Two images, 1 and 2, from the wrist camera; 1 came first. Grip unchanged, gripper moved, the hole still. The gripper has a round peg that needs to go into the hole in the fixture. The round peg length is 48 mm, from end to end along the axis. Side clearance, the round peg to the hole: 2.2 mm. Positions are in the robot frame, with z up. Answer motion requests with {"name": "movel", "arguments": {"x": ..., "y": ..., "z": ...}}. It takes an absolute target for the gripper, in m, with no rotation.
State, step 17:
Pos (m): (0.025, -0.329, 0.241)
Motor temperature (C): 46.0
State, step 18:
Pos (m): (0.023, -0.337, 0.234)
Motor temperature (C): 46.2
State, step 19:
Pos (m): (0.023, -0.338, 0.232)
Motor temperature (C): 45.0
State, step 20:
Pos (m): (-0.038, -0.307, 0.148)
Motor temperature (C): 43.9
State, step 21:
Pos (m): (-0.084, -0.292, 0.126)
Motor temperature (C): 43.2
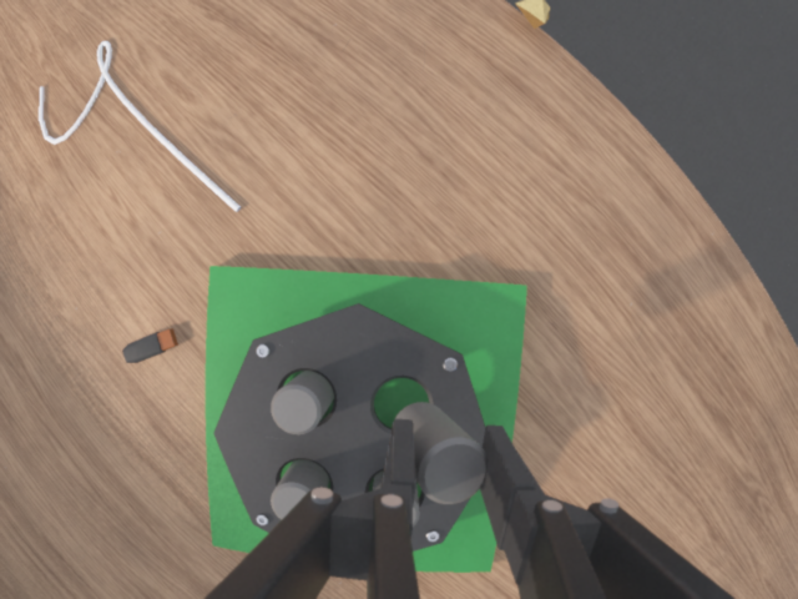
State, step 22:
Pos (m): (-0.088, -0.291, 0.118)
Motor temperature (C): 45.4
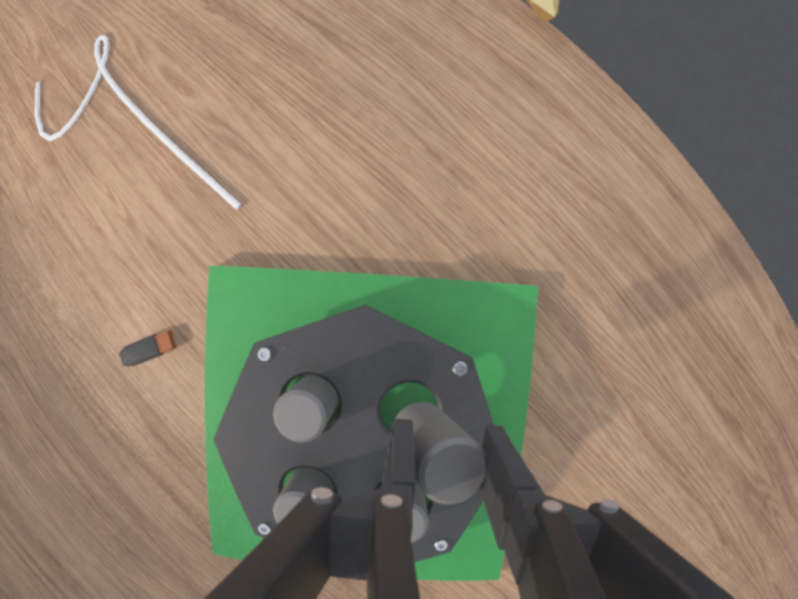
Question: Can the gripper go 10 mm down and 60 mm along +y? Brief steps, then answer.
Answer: Now at (-0.088, -0.291, 0.118)
Move by (0.000, 0.060, -0.010)
x: -0.088 + 0.000 = -0.088
y: -0.291 + 0.060 = -0.231
z: 0.118 - 0.010 = 0.108
Answer: {"name": "movel", "arguments": {"x": -0.088, "y": -0.231, "z": 0.108}}
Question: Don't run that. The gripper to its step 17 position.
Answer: {"name": "movel", "arguments": {"x": 0.025, "y": -0.329, "z": 0.241}}
